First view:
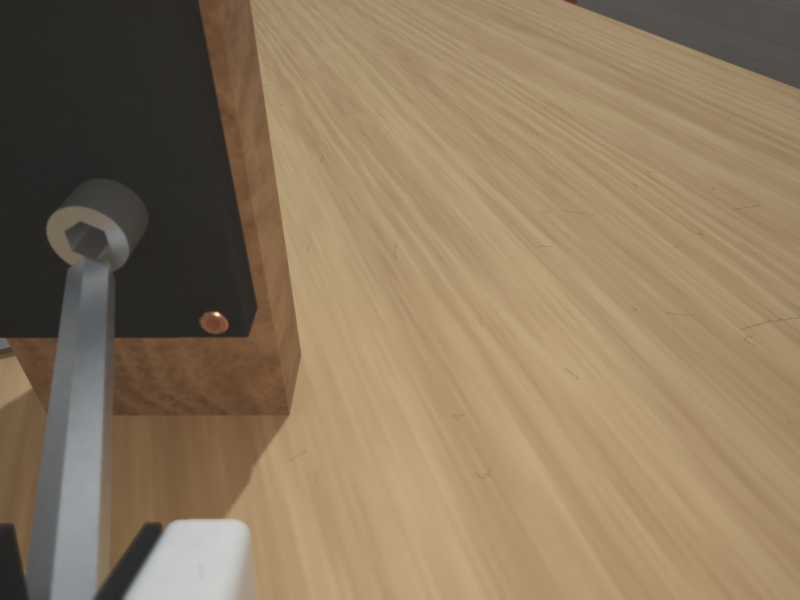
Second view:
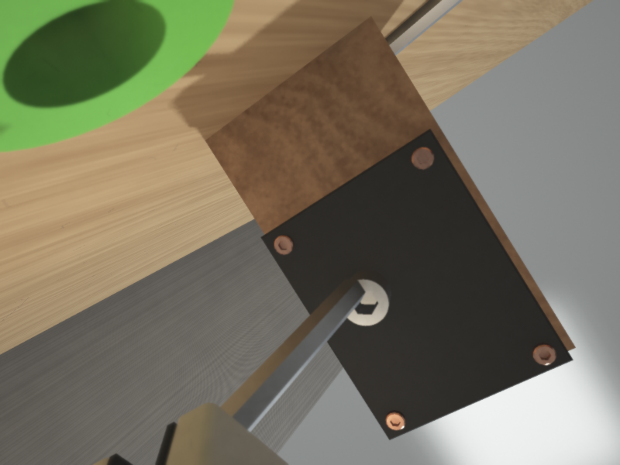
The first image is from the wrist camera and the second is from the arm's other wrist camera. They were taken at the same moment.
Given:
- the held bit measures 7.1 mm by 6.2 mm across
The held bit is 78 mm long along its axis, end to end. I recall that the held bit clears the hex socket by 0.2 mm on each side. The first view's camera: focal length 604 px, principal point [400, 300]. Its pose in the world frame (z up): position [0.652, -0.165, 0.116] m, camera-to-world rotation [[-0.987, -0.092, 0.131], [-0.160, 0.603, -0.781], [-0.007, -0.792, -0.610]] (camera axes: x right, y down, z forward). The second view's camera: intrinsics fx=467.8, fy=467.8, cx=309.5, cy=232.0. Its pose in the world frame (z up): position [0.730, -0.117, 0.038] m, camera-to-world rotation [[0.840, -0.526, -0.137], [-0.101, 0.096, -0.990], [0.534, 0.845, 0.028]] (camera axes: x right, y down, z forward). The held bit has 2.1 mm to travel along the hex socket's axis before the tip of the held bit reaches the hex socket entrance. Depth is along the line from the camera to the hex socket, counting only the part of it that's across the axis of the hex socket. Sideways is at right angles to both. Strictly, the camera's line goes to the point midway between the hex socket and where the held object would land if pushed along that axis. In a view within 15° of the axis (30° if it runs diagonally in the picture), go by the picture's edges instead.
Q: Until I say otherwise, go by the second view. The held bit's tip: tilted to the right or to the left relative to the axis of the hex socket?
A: Right
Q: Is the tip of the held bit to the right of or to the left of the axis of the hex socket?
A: Left
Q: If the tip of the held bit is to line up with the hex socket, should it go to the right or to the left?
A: Right
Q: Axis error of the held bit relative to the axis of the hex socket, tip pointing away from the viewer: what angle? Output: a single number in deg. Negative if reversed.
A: -18
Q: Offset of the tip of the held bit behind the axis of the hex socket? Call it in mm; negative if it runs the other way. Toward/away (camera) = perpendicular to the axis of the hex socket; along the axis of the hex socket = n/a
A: -3
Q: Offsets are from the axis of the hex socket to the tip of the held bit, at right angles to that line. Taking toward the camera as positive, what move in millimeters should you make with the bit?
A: -3 mm
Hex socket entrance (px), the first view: [88, 241]
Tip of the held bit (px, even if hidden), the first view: [92, 273]
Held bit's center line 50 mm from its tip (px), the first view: [72, 532]
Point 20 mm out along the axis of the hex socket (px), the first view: [26, 320]
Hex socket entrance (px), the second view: [364, 302]
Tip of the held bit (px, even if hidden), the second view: [353, 289]
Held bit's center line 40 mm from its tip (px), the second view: [266, 385]
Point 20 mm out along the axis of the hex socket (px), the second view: [353, 331]
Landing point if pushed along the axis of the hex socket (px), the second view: [354, 287]
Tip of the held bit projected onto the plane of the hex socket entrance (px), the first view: [97, 265]
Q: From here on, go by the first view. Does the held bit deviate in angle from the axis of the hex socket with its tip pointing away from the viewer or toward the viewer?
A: Away
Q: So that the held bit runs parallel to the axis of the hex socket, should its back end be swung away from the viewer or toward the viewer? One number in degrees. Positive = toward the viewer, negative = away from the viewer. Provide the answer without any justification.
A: -15
